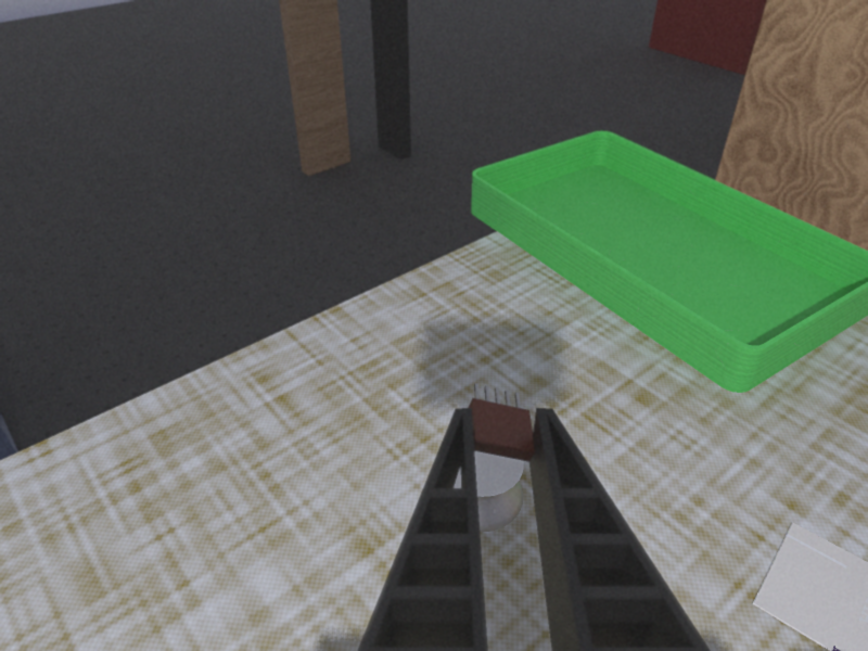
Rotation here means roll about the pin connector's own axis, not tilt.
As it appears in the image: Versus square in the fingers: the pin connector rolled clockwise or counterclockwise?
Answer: Clockwise

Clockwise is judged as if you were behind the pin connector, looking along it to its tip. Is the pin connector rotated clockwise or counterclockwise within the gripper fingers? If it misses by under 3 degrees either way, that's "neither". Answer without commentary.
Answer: Clockwise

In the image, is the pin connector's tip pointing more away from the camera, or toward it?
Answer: Away

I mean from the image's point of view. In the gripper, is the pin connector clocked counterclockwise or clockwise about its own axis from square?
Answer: Clockwise

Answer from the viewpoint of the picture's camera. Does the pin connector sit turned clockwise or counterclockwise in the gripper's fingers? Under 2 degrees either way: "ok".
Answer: Clockwise
